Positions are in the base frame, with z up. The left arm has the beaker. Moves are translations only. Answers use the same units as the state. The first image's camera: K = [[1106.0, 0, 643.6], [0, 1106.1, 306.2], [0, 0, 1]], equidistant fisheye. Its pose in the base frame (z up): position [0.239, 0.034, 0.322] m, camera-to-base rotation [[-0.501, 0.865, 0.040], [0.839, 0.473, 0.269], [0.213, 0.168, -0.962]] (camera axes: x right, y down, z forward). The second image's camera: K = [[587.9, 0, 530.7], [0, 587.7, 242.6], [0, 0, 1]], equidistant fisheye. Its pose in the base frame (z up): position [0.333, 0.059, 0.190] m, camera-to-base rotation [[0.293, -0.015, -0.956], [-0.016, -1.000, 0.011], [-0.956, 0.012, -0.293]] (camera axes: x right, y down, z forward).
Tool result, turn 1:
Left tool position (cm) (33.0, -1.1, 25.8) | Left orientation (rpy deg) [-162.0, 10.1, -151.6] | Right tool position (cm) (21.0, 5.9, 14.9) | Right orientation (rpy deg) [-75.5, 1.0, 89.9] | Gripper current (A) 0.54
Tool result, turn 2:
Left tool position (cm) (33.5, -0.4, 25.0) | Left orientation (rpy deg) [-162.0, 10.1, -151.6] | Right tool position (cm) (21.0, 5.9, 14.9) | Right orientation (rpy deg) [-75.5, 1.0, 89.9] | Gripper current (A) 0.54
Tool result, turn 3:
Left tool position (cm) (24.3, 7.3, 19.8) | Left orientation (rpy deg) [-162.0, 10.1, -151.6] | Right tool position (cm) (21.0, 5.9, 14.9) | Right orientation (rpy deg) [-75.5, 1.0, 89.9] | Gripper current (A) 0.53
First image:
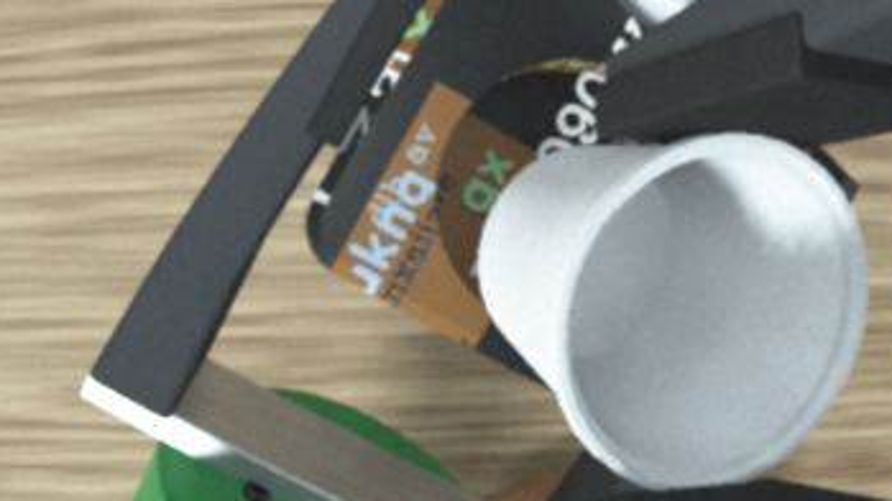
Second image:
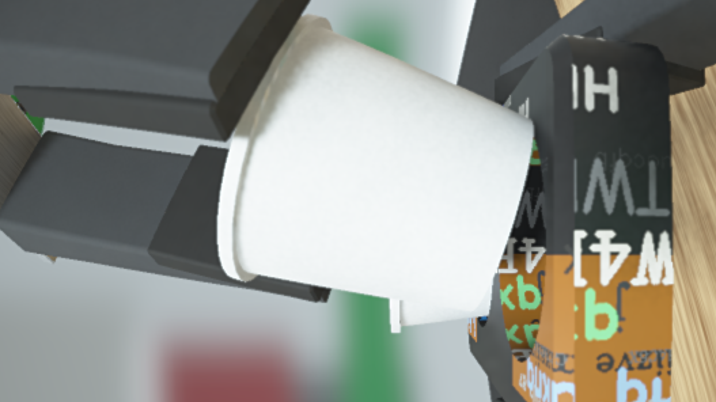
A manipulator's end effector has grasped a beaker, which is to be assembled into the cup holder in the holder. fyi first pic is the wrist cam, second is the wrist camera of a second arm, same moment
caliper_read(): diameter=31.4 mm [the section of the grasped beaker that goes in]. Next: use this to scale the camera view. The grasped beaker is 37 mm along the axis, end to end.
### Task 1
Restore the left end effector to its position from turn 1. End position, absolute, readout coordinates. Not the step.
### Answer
(33.0, -1.1, 25.8)
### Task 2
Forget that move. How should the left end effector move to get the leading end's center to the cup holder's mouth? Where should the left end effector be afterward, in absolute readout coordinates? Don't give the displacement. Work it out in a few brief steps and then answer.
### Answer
Now at (24.3, 7.3, 19.8)
Move by (-0.6, -0.4, -0.5)
x: 24.3 - 0.6 = 23.7
y: 7.3 - 0.4 = 6.9
z: 19.8 - 0.5 = 19.3
Answer: (23.7, 6.9, 19.3)
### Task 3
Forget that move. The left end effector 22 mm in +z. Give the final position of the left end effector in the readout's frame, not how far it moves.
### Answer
(24.3, 7.3, 22.0)
